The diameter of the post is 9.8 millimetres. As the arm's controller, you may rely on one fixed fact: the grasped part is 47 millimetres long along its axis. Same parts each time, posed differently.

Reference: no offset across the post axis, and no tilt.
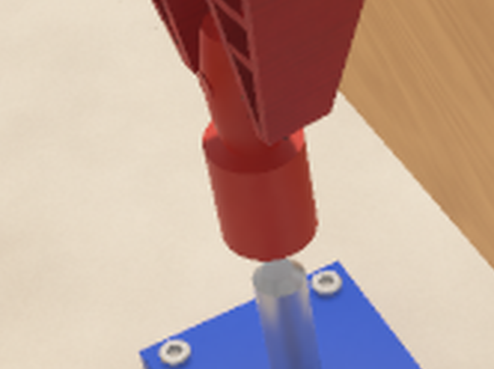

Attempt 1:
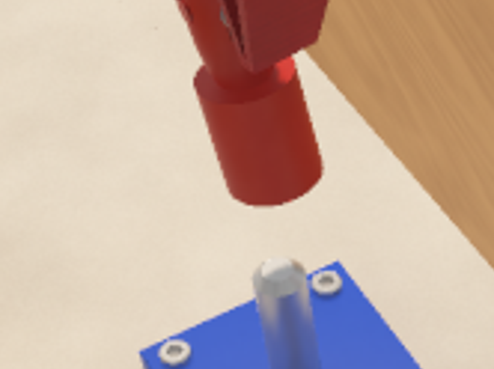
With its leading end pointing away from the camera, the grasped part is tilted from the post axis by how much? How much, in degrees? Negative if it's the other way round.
-8

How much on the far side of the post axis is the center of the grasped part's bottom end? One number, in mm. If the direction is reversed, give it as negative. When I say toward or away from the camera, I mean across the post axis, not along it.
1.3
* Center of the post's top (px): [277, 269]
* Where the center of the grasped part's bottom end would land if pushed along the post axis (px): [290, 261]

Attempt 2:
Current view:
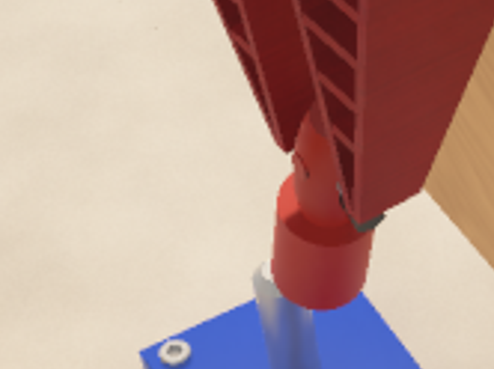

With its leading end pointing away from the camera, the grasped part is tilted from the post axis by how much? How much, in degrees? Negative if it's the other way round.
12

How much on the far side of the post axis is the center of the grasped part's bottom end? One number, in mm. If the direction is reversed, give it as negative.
-5.2
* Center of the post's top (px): [277, 269]
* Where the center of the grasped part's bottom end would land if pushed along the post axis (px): [321, 284]

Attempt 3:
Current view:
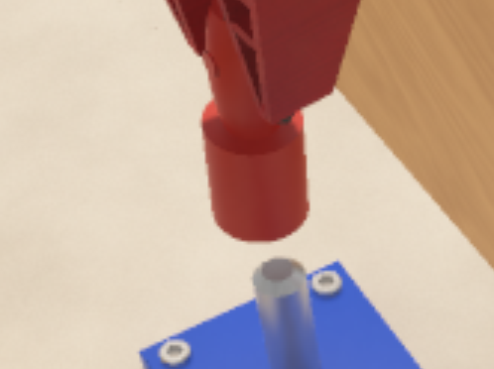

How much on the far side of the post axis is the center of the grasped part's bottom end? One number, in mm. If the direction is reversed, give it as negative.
4.1
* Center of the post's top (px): [277, 269]
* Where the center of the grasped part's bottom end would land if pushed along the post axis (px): [269, 254]

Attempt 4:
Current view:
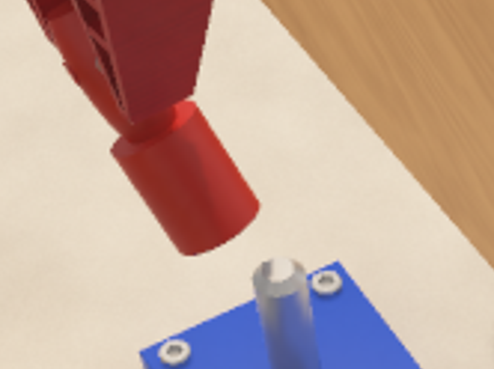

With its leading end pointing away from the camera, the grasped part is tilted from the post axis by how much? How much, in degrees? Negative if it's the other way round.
-24

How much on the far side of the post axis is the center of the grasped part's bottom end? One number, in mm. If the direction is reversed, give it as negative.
5.5
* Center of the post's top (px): [277, 269]
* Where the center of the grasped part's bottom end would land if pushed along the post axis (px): [225, 256]

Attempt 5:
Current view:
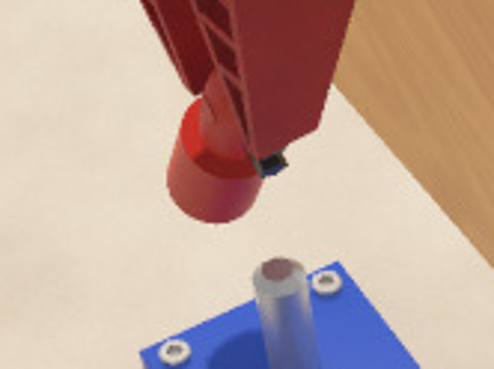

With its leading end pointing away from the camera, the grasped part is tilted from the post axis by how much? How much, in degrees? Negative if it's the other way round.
25

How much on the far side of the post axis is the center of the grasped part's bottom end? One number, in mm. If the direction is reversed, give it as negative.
21.0
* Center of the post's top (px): [277, 269]
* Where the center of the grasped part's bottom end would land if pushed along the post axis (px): [215, 196]

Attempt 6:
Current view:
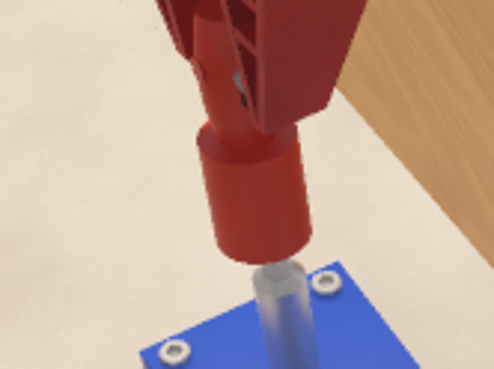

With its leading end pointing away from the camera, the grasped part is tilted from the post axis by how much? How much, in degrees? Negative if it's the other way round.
-8

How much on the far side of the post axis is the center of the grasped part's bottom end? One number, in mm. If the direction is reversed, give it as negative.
-0.8
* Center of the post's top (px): [277, 269]
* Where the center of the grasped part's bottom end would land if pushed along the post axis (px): [271, 273]

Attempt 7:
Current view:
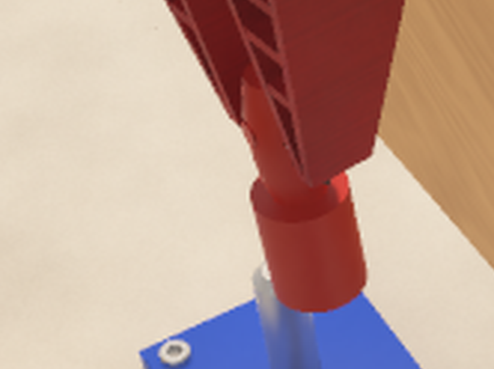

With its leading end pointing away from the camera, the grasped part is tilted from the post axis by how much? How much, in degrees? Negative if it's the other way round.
-5

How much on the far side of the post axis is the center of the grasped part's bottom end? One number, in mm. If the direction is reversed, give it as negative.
-6.7
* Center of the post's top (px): [277, 269]
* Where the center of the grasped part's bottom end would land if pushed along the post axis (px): [322, 290]
